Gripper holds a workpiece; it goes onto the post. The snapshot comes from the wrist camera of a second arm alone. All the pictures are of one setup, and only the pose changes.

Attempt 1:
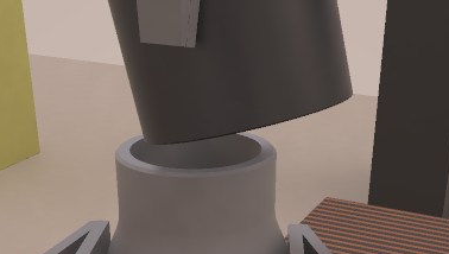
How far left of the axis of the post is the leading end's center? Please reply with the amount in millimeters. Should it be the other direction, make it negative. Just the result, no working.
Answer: -9.4
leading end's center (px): x=248, y=117

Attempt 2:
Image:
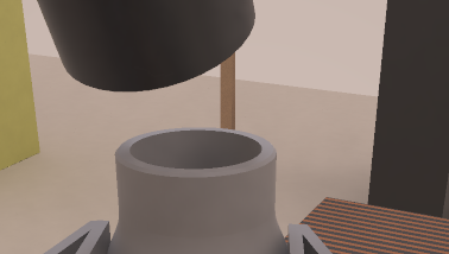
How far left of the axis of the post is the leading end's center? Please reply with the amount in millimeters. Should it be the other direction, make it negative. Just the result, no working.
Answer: 6.4
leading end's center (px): x=157, y=32

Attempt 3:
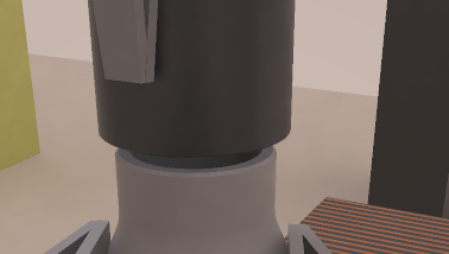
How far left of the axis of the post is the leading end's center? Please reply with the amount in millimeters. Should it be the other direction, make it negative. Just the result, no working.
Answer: 0.1
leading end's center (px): x=195, y=129

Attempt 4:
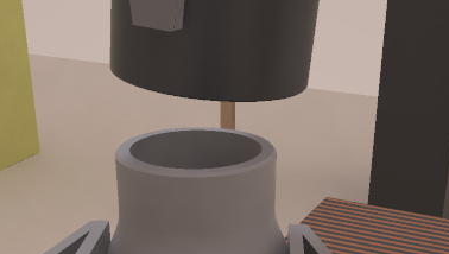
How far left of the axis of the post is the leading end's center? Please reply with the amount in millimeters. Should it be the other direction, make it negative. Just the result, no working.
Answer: -2.8
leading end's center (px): x=209, y=75

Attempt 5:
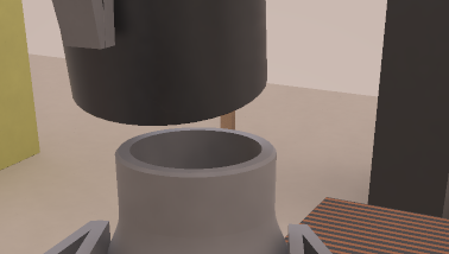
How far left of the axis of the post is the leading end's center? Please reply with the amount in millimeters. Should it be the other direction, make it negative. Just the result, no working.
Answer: 4.5
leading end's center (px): x=170, y=83

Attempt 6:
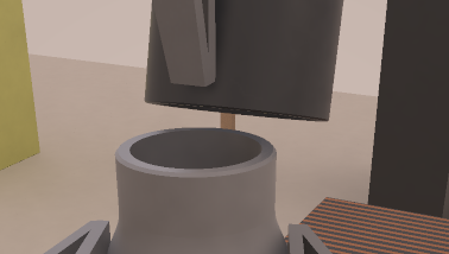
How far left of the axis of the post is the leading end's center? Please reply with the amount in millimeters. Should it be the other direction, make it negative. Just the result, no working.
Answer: -8.0
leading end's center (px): x=236, y=112

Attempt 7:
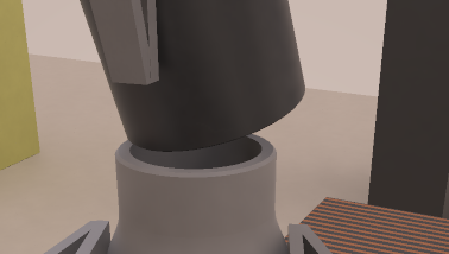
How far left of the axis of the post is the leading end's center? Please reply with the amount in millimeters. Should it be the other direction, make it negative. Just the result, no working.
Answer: -3.7
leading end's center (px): x=214, y=109

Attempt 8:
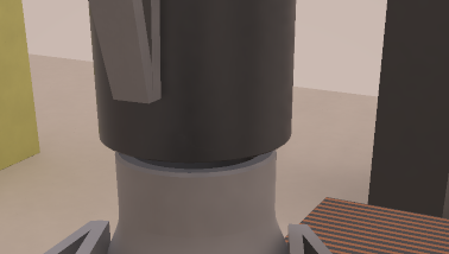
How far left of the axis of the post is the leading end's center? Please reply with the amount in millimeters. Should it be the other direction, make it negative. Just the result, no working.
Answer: 0.0
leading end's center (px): x=195, y=133
